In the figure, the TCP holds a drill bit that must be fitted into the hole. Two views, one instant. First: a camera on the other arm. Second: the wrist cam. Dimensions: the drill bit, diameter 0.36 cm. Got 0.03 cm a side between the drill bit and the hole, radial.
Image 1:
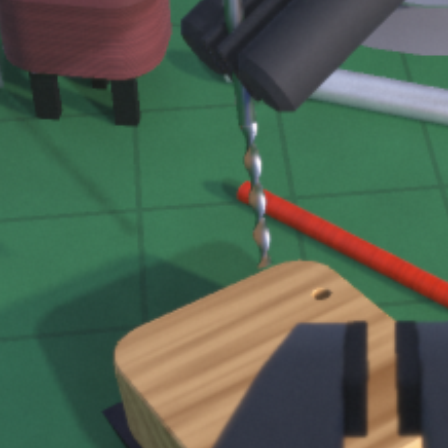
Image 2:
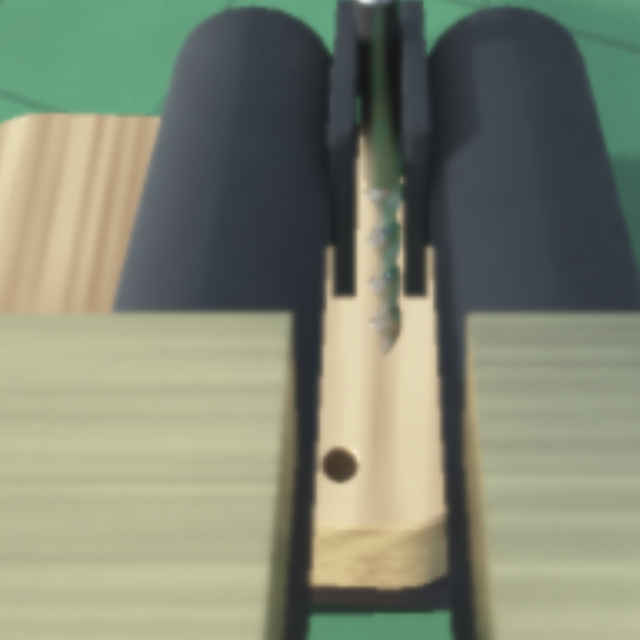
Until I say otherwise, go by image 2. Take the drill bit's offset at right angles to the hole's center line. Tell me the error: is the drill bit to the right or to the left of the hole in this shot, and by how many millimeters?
To the right, 5 millimeters

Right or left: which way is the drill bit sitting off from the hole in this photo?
right

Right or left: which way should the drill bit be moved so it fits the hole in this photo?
left

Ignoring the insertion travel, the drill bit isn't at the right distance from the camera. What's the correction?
Bring it closer to the camera.
